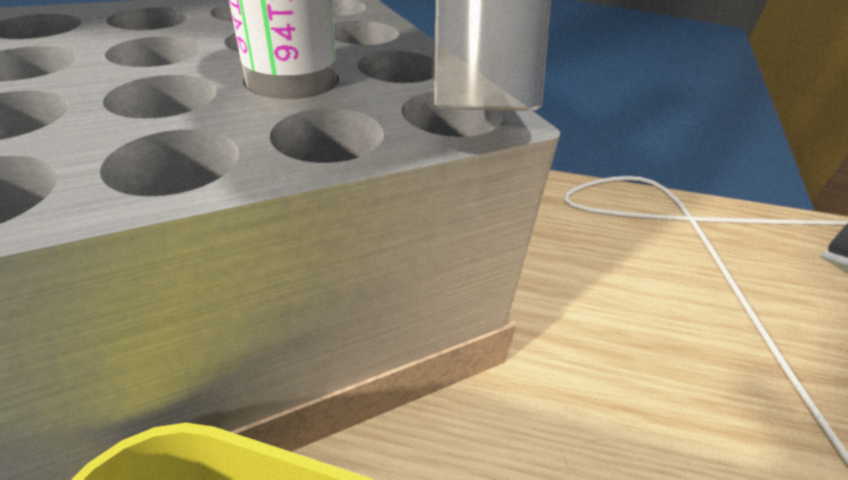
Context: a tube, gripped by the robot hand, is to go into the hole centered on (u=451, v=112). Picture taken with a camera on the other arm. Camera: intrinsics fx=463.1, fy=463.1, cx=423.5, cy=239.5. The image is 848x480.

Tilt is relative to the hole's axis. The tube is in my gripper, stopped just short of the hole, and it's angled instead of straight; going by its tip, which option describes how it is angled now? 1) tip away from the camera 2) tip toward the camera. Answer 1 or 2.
2
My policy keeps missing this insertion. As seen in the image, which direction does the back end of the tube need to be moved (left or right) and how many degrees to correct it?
Right, 5.5 degrees
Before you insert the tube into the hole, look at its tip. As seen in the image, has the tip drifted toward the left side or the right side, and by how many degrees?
The right side, 5.5 degrees
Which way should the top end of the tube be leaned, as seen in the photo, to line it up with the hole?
Right
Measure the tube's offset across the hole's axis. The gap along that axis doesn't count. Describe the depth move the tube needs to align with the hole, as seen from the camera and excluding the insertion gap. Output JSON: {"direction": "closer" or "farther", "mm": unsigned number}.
{"direction": "farther", "mm": 11}
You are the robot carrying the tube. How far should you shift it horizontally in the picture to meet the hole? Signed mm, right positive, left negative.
-10 mm
